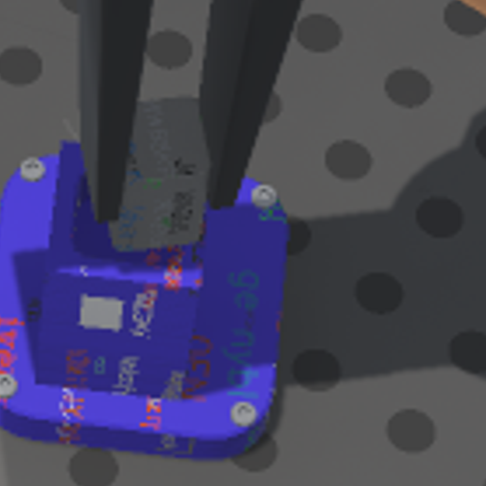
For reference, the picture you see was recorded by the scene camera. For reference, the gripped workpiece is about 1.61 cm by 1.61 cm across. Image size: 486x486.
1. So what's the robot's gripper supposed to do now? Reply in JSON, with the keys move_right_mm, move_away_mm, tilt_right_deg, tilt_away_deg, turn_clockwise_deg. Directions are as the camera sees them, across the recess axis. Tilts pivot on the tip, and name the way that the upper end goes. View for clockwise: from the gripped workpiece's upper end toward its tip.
{"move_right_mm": -3.5, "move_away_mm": 1.6, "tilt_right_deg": 0, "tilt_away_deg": 2, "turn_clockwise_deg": 16}

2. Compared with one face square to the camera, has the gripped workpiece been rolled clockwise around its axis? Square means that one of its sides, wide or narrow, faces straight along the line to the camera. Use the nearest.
no
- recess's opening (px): (130, 213)
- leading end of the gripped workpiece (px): (150, 209)
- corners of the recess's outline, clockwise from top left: (82, 162), (188, 174), (178, 265), (71, 253)
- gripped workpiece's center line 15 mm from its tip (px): (155, 168)
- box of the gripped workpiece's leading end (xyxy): [98, 166, 201, 253]
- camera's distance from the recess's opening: 65.6 cm
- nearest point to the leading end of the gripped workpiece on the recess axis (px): (131, 199)
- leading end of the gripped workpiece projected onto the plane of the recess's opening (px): (148, 223)
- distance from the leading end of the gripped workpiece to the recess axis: 3.9 mm
